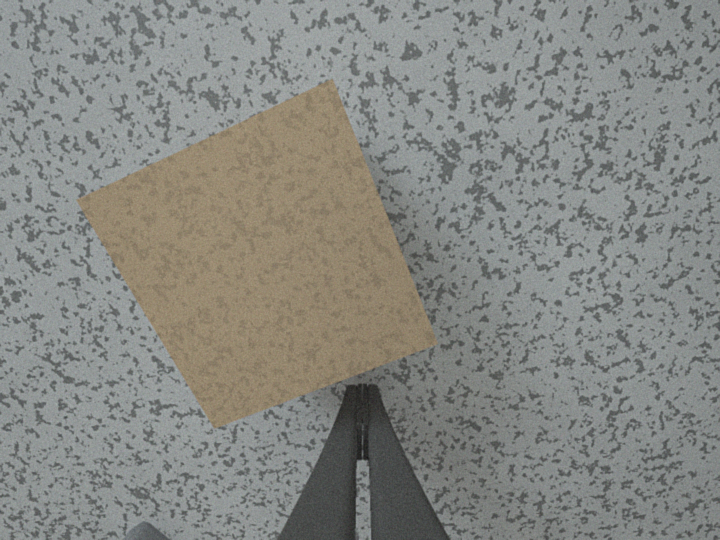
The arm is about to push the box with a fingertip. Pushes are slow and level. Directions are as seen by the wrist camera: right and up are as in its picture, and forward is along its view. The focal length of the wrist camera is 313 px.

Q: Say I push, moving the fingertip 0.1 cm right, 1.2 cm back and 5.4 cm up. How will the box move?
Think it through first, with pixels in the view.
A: The push goes from (362, 399) to (365, 276).
In the view, it goes mostly up.
The center of mass is at (286, 258). Projected to the push's height, it's at (294, 252).
The push's line passes right of the center of mass.
Pushing up, right of the center of mass, turns it counterclockwise.
Answer: It slides, and turns counterclockwise by about 20° (seen from above).
